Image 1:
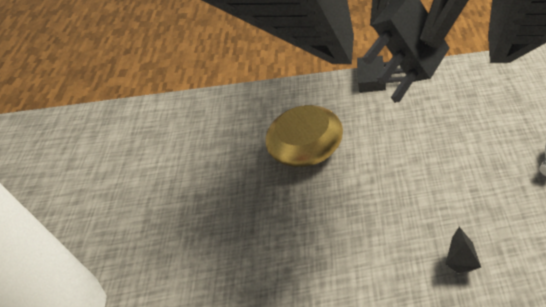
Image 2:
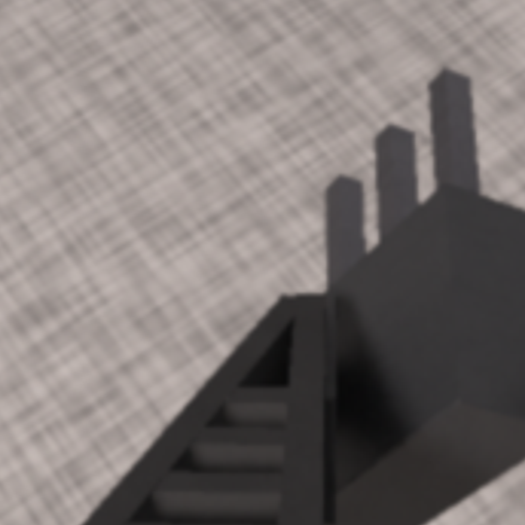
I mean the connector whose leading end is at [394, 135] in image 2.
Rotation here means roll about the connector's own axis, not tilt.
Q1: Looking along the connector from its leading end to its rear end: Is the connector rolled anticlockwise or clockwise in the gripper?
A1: Anticlockwise

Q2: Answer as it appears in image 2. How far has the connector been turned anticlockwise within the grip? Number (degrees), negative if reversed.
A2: -30

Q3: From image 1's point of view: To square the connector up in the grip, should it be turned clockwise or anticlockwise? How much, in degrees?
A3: Clockwise, 30 degrees

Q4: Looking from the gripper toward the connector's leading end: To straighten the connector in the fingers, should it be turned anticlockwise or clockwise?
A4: Anticlockwise
